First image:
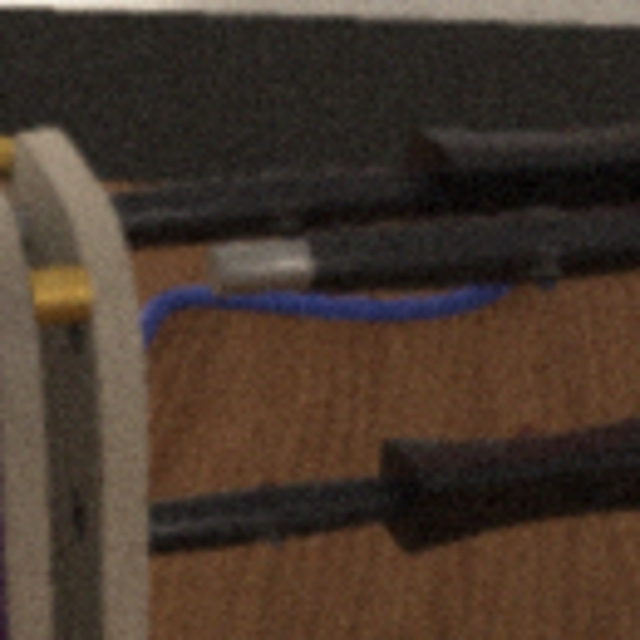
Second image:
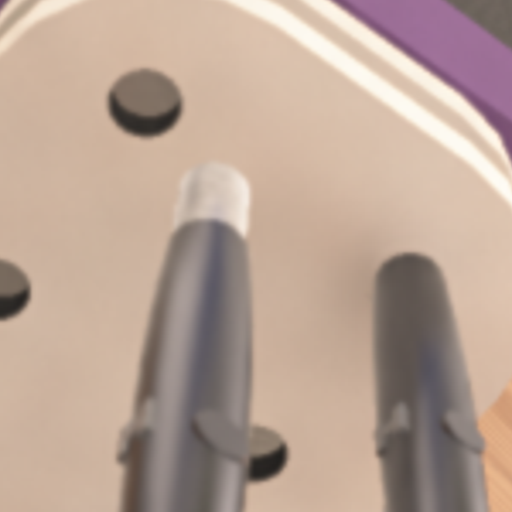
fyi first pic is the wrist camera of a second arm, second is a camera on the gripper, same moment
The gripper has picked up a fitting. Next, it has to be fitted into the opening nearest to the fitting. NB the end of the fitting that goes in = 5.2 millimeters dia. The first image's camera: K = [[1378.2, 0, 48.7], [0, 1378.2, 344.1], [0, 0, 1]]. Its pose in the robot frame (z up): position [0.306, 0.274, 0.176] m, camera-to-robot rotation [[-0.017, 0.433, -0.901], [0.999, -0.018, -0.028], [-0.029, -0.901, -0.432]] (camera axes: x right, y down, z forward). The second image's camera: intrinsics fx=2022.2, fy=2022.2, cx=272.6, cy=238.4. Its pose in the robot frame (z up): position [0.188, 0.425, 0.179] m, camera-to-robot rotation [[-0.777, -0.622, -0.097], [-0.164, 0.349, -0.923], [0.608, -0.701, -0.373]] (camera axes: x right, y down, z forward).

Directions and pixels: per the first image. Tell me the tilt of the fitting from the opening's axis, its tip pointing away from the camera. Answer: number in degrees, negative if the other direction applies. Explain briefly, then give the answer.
Tip at (213, 271)
30 mm back along its center line: (492, 251)
If it were straight, that would be at (492, 243)
The difference has a component of 0.7 px away from the camera
At about 4.66 px/mm, that's 0.7 / 4.66 = 0.2 mm
Its rear end leans asin(0.2 / 30) = 0° that way
Answer: 0
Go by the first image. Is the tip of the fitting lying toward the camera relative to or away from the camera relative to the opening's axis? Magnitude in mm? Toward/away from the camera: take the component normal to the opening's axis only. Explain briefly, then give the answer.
The first image: tip at (213, 271), opening at (117, 323)
The second image: tip at (213, 192), opening at (145, 103)
Let g be the gap along the axis, d the offset away from the first image's camera, and s the offset downward in the first image
s ≈ -4.0 mm
In the first image it looks 10.1 mm out along the axis: 0.98 g - 0.21 d = 10.1
In the second image it looks 5.8 mm out along the axis: 0.41 g + 0.73 d + 0.54 s = 5.8
Solving: g = 11.3 mm, d = 4.6 mm
Answer: Away, 4.6 mm
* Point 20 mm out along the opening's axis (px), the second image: (129, 222)
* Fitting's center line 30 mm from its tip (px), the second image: (190, 422)
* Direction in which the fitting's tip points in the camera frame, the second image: [0.02, -0.49, 0.87]
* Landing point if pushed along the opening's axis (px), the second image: (217, 127)
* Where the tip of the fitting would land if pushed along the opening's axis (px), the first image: (103, 283)
